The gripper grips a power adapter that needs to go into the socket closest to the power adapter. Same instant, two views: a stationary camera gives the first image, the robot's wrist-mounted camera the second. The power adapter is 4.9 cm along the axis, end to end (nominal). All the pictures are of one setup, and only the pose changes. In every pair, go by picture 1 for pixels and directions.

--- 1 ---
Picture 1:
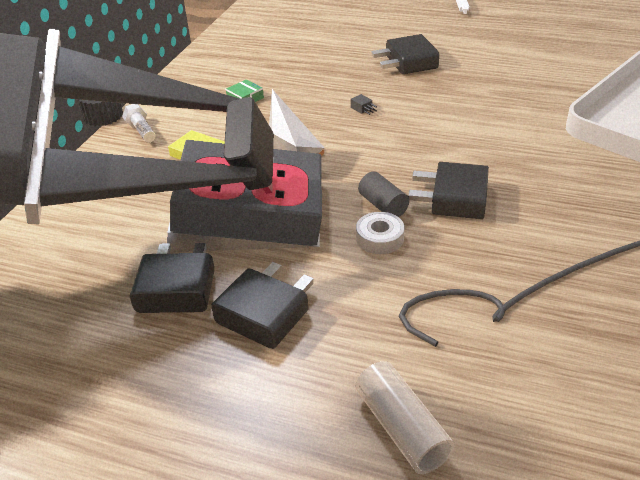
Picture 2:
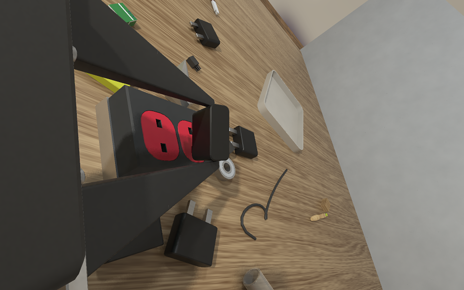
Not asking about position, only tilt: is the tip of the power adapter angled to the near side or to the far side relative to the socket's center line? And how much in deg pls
far side, 22°

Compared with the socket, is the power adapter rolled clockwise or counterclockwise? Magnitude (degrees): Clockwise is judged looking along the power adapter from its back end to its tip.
clockwise, 2°

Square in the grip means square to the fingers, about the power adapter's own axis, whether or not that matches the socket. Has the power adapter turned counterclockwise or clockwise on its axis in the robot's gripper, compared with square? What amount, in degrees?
clockwise, 5°

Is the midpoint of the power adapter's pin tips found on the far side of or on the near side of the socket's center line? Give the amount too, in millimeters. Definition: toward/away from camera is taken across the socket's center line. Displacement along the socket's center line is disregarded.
near side, 0.4 mm
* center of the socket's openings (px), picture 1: (280, 183)

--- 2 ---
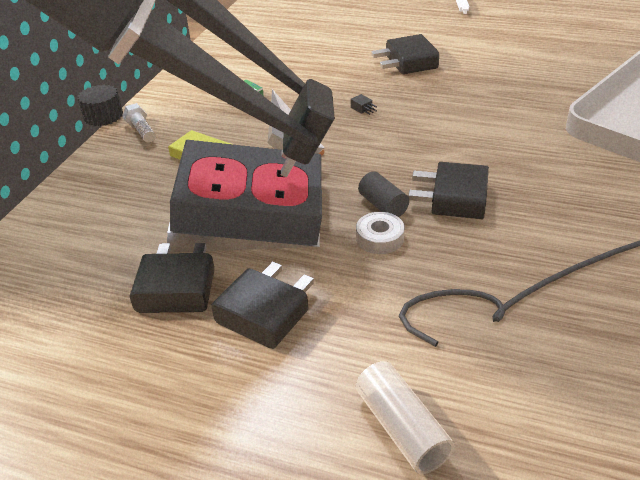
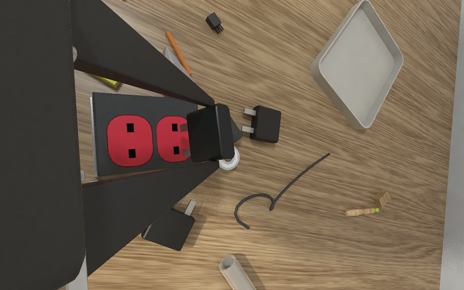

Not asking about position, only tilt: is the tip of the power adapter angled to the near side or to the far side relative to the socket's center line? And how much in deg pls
near side, 5°

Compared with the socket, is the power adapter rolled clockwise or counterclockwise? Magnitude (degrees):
0°

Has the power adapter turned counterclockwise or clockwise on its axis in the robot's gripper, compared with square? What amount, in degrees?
clockwise, 1°

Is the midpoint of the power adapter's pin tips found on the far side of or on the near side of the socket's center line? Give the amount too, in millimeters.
near side, 2.9 mm
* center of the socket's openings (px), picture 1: (280, 183)

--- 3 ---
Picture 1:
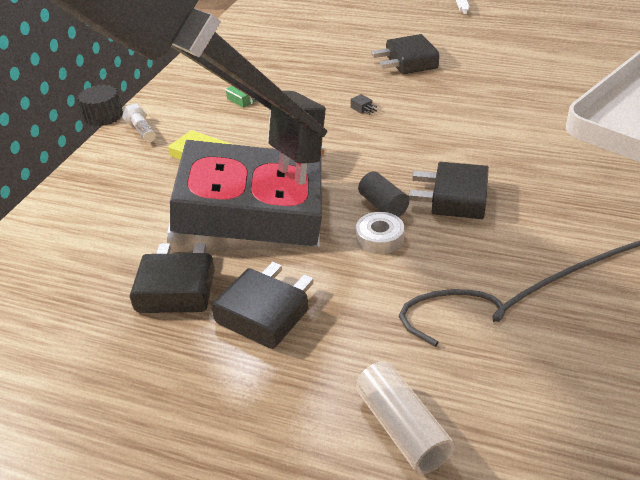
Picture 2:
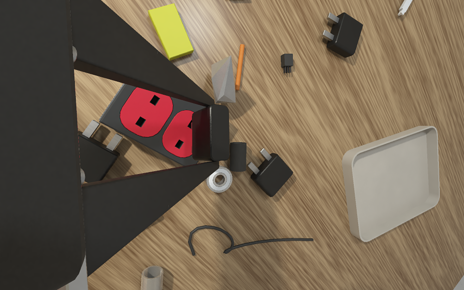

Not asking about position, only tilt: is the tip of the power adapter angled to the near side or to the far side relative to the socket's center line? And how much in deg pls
near side, 16°

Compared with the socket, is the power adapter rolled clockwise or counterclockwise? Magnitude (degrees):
counterclockwise, 28°

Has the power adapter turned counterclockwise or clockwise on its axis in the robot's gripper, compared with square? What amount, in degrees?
clockwise, 4°

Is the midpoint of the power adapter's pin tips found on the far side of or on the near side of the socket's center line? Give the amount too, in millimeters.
far side, 1.0 mm
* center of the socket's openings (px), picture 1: (280, 183)

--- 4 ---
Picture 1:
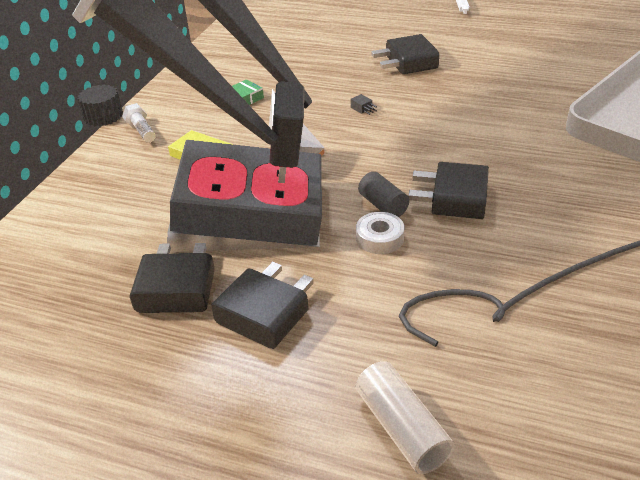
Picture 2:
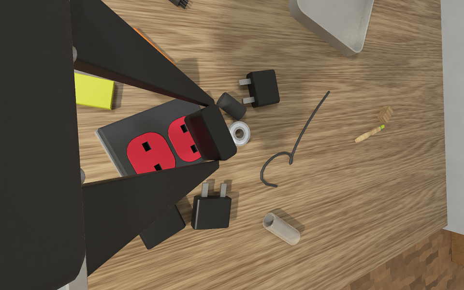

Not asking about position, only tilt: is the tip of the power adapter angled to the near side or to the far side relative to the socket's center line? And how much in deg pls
0°

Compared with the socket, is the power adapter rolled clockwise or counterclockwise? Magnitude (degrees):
0°

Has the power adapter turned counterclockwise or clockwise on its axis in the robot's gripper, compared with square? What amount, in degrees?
counterclockwise, 23°

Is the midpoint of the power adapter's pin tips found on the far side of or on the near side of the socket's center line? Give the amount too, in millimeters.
near side, 0.1 mm
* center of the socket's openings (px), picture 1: (280, 183)

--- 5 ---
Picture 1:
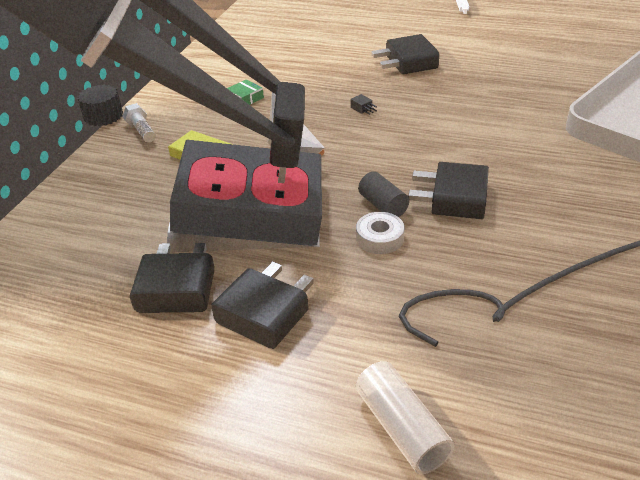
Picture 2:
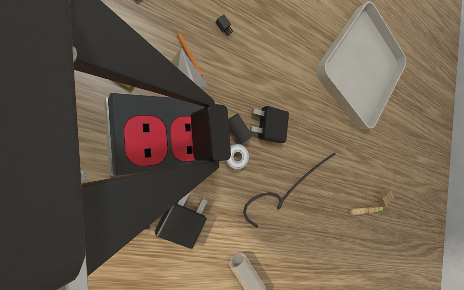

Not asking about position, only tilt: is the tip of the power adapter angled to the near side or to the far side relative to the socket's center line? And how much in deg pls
0°

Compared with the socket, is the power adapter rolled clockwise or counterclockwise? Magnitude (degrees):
0°

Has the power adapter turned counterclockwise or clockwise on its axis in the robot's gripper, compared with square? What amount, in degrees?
0°

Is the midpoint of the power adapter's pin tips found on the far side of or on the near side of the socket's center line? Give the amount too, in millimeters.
0.0 mm
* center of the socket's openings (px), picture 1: (280, 183)

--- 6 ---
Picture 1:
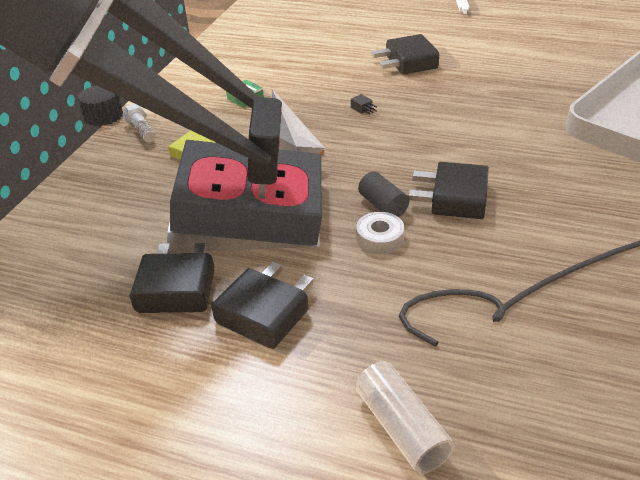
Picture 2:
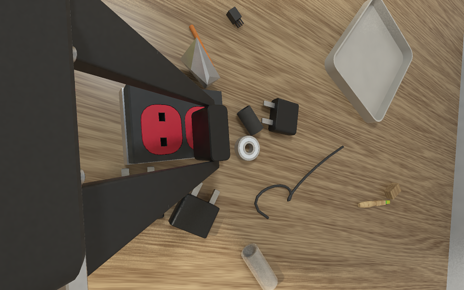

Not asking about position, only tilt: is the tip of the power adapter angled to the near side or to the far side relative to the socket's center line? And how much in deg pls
far side, 1°

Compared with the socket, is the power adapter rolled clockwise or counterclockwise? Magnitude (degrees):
0°

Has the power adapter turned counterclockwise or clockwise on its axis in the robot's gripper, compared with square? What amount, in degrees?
0°

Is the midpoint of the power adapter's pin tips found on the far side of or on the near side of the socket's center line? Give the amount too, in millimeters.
near side, 8.1 mm
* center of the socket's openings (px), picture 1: (280, 183)
